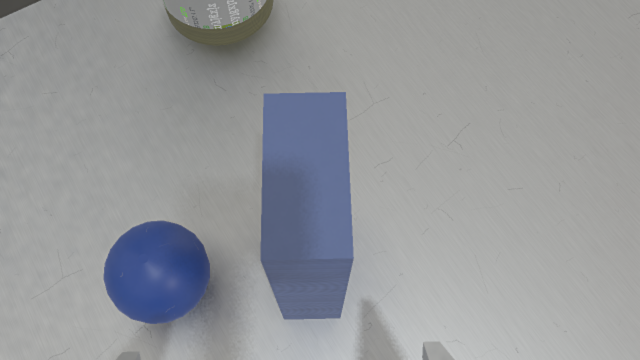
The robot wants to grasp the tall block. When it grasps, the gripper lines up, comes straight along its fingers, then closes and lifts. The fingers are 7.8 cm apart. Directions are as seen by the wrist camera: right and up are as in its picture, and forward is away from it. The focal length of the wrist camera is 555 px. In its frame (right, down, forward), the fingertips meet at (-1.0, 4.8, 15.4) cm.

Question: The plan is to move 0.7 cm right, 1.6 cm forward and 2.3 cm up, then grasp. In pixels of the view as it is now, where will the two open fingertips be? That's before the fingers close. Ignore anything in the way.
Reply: (180, 268) and (435, 260)

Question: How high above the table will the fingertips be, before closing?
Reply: 9.9 cm

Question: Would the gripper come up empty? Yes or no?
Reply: No
